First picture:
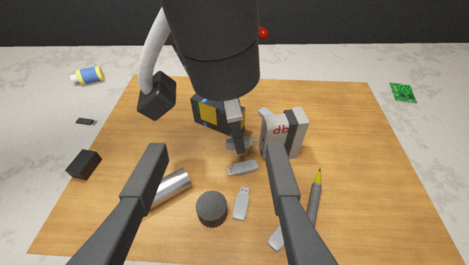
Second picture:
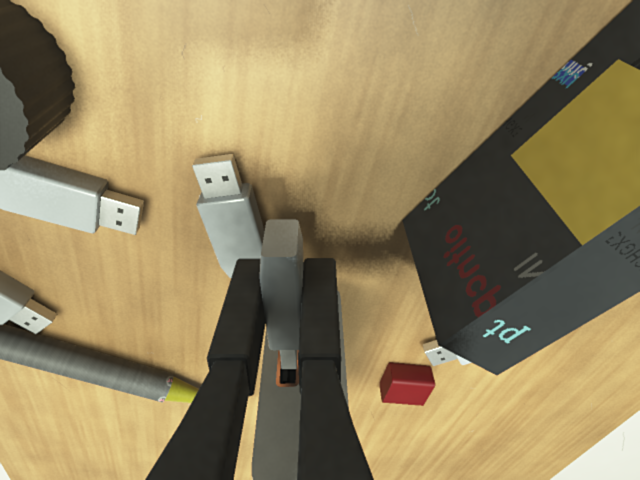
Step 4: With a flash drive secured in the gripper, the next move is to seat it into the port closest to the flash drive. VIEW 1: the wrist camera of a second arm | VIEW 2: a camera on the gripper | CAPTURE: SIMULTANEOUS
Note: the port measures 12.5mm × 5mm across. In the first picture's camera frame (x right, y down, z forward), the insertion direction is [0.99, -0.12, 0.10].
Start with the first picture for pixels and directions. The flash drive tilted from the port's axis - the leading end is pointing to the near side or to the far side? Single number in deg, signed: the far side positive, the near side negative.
0
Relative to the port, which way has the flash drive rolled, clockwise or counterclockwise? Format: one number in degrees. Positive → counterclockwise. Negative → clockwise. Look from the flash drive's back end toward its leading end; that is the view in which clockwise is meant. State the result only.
-1
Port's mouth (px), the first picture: (263, 141)
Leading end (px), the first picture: (257, 141)
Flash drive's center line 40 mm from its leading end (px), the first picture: (229, 144)
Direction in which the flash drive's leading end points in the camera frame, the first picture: [0.99, -0.12, 0.10]
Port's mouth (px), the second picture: (288, 366)
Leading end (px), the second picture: (290, 352)
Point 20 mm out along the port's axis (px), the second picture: (284, 325)
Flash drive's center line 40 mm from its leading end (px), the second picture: (281, 252)
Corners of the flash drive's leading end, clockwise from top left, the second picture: (284, 336), (298, 336), (296, 369), (281, 369)
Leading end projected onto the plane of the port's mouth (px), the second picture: (291, 368)
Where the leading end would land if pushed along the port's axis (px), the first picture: (263, 140)
